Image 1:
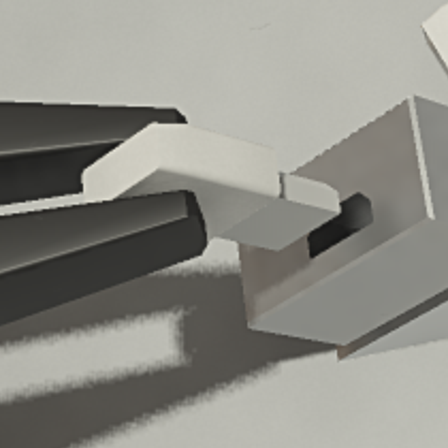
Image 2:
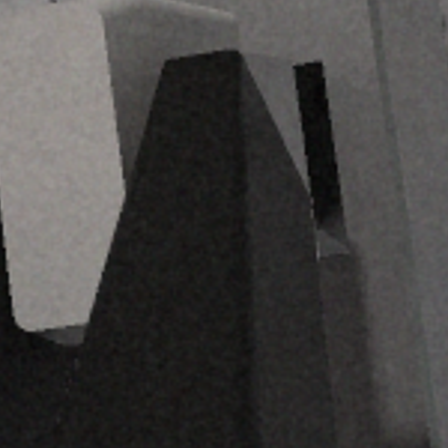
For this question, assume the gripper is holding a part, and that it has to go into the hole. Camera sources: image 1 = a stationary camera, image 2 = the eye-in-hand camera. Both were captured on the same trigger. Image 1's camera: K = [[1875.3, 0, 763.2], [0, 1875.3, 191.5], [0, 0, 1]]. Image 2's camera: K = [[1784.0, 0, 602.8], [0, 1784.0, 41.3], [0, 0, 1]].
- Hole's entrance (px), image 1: (339,223)
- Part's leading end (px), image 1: (307,215)
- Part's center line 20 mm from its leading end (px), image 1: (221,194)
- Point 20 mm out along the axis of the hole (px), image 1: (255,202)
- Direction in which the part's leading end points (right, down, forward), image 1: [0.59, 0.20, 0.78]
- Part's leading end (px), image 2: (267,164)
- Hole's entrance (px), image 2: (296,162)
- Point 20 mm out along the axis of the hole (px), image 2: (218,163)
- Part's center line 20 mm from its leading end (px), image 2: (181,165)
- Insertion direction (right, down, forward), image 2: [0.16, 0.06, 0.99]
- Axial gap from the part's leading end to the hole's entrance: 7.6 mm
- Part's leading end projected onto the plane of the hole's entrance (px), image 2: (295,164)
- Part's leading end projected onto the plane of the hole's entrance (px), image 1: (338,222)
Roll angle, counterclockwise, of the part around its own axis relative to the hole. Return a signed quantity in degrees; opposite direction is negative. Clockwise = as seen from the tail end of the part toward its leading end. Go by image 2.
0
